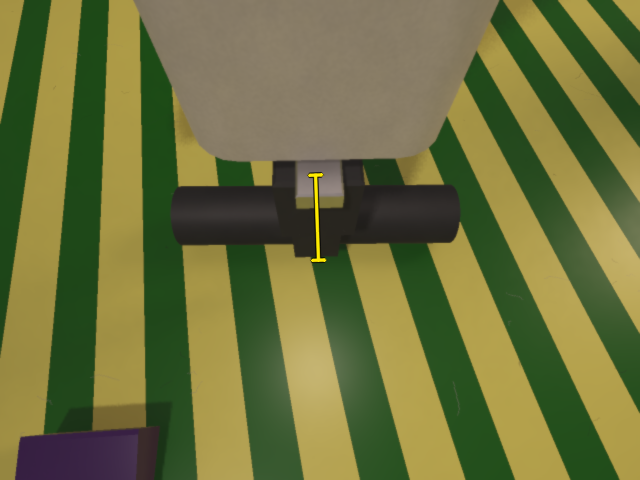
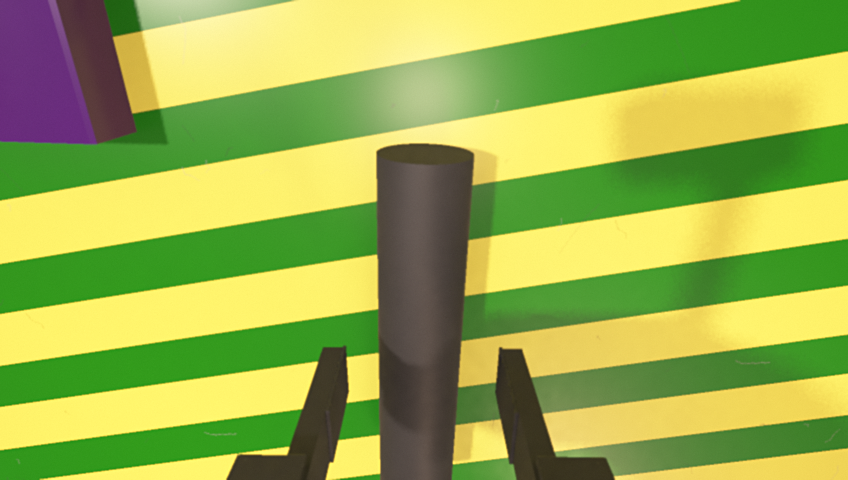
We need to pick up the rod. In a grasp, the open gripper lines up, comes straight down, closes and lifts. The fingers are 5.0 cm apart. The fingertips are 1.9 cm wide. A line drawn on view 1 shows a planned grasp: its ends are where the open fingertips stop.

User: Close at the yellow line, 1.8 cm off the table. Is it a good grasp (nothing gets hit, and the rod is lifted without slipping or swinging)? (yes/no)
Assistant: yes

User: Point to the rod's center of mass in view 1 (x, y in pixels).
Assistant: [316, 215]
